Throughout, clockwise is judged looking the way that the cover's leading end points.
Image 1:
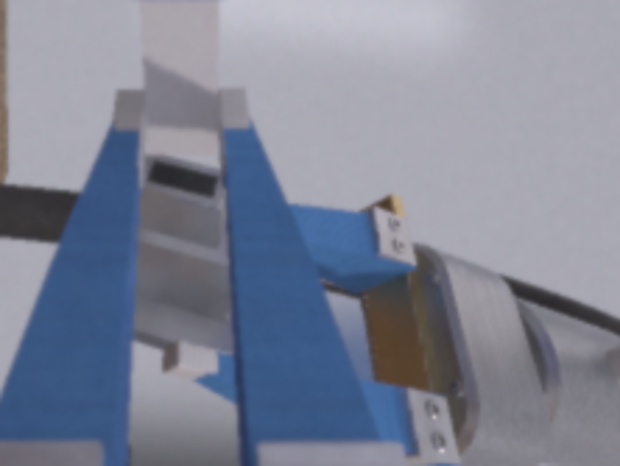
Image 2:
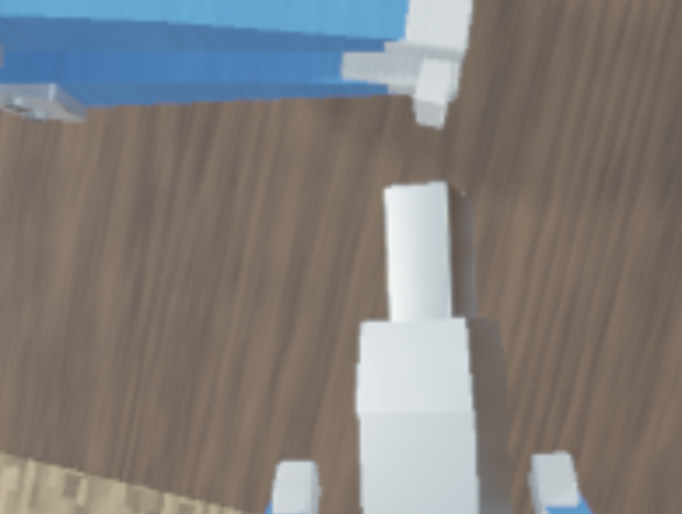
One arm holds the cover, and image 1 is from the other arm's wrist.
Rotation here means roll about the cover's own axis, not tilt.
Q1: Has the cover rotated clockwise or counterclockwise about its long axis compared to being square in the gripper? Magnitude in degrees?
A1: counterclockwise, 15 degrees
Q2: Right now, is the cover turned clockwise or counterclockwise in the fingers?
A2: counterclockwise
